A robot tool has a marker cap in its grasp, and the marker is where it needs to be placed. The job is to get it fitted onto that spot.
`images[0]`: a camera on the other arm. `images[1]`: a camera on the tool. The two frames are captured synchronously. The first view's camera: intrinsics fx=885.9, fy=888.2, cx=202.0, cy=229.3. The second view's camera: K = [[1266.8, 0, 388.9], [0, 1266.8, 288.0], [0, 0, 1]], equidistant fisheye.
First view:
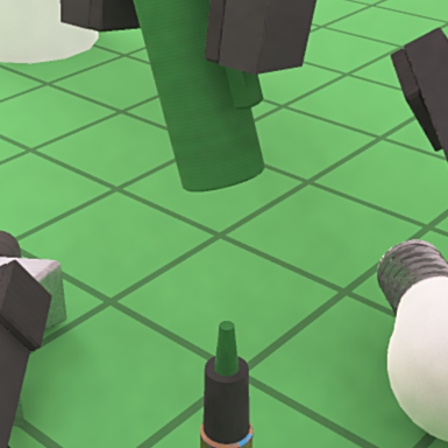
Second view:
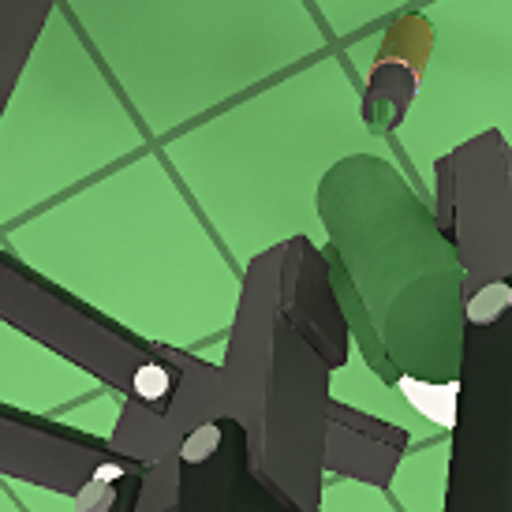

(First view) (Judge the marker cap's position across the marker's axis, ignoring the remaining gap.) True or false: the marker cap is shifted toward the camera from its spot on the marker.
False
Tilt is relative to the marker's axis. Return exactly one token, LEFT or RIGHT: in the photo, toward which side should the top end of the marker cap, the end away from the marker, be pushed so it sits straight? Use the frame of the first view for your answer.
RIGHT
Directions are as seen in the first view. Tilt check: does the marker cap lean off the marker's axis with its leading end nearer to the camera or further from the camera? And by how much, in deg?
nearer, 15 degrees
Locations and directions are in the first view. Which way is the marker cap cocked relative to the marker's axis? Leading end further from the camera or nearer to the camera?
nearer
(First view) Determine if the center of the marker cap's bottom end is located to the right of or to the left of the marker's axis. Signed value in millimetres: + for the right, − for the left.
-0.4
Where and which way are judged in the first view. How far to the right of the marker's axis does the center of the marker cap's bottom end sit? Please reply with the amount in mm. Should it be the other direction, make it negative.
-0.4
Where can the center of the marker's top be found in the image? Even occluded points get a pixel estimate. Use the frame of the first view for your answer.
[226, 325]
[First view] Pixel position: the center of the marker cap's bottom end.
[224, 178]
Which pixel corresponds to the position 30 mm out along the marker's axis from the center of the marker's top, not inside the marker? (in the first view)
[227, 153]
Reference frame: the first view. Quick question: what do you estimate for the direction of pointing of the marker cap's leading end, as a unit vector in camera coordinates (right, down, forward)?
[0.24, 0.93, 0.27]
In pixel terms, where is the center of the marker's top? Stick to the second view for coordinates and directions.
[375, 129]
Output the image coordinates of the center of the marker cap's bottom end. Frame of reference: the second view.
[360, 197]
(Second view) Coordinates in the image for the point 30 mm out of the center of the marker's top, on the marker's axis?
[345, 211]
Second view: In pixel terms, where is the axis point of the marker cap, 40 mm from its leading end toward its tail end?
[425, 299]
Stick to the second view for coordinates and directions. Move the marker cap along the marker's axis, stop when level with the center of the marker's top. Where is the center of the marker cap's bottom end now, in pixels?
[384, 130]
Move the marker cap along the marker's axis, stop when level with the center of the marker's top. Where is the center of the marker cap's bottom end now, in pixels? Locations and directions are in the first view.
[223, 320]
